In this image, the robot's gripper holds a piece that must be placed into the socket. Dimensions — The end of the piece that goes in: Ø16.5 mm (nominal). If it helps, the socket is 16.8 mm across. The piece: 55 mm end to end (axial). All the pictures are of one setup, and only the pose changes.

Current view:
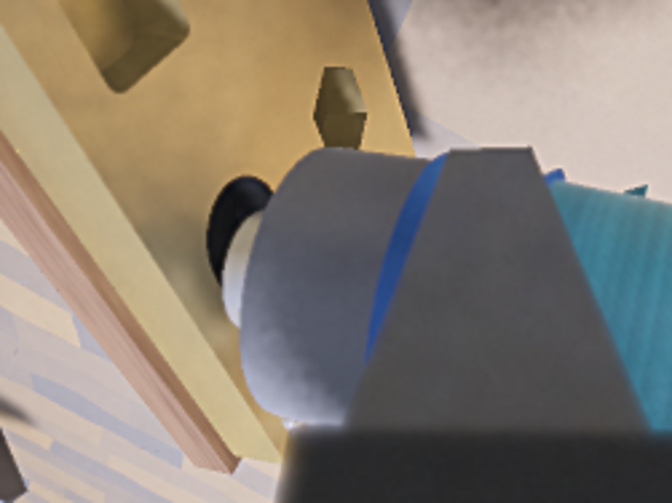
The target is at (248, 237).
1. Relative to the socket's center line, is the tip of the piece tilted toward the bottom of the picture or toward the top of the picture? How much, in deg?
up, 7 deg
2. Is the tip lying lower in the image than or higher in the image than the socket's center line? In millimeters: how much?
lower, 4 mm
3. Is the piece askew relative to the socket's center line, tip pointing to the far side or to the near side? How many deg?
near side, 8 deg
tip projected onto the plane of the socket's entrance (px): (240, 268)
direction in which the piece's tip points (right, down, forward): [-0.93, -0.18, 0.32]
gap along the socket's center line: 3 mm

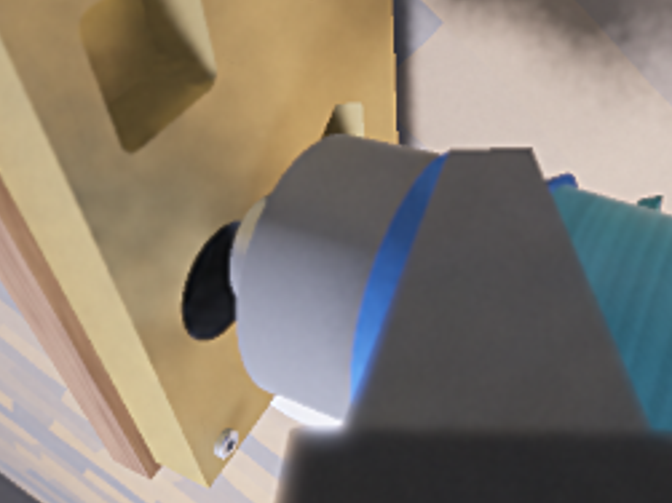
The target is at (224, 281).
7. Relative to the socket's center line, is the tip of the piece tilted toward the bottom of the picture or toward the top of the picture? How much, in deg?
down, 3 deg
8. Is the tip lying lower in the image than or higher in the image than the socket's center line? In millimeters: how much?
higher, 6 mm
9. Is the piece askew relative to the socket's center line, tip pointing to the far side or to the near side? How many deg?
far side, 4 deg
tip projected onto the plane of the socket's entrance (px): (250, 242)
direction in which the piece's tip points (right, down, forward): [-0.89, -0.26, 0.38]
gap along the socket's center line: 3 mm

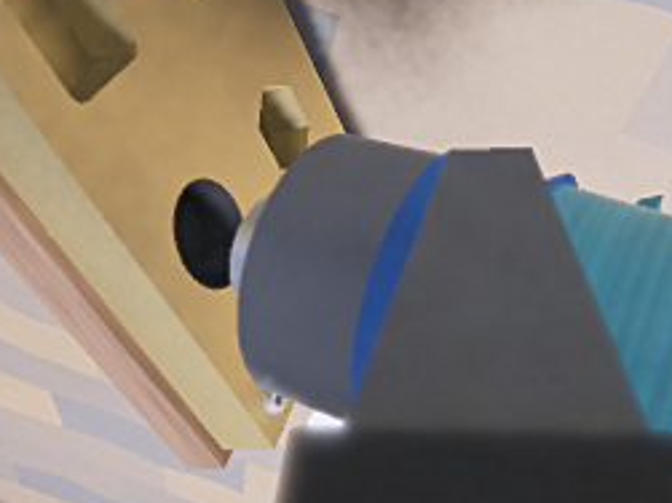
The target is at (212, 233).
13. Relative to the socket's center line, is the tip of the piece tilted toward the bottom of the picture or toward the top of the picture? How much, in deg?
up, 22 deg
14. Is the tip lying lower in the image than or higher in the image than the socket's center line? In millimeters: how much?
lower, 3 mm
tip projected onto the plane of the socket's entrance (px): (189, 260)
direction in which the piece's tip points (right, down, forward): [-0.89, -0.26, 0.38]
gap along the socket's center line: 13 mm

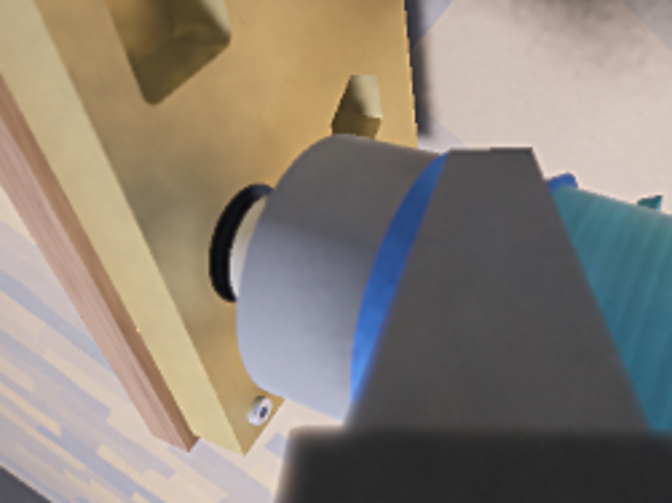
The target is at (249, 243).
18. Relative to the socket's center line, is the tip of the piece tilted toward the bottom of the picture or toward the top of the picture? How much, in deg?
0 deg
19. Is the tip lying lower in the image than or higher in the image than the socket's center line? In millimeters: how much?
0 mm
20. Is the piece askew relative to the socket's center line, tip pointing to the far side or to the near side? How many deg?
0 deg
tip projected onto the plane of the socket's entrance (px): (249, 243)
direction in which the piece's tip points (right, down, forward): [-0.89, -0.26, 0.38]
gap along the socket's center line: 3 mm

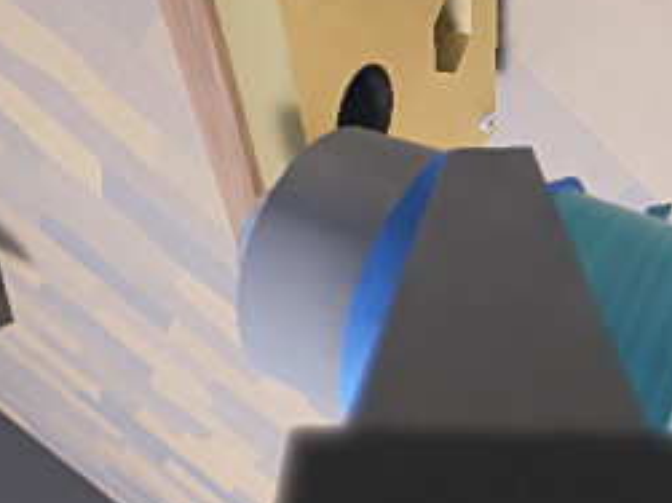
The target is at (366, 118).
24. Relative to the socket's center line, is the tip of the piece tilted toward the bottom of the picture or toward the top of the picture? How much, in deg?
up, 2 deg
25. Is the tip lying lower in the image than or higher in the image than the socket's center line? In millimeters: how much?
lower, 20 mm
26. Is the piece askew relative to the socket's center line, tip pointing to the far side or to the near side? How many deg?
far side, 2 deg
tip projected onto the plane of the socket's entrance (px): (274, 236)
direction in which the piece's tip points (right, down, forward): [-0.85, -0.31, 0.42]
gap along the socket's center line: 0 mm
